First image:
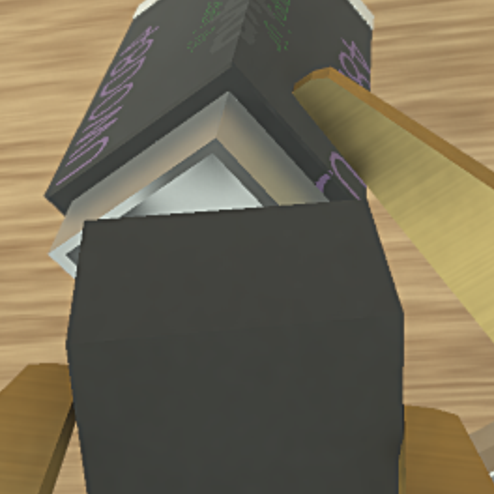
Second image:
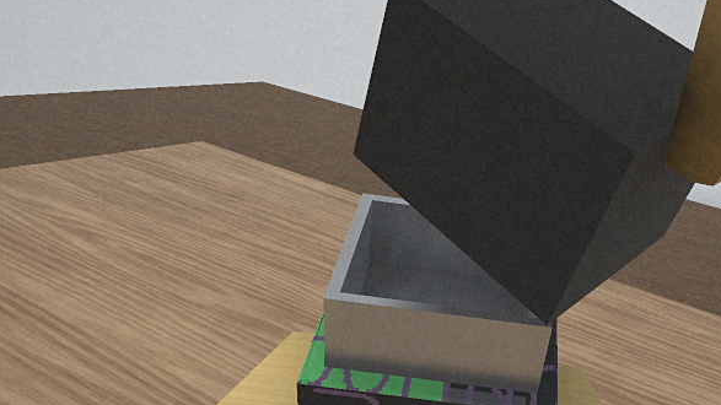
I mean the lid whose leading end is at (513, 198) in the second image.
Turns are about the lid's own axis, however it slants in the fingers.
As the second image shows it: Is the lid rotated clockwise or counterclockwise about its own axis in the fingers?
counterclockwise
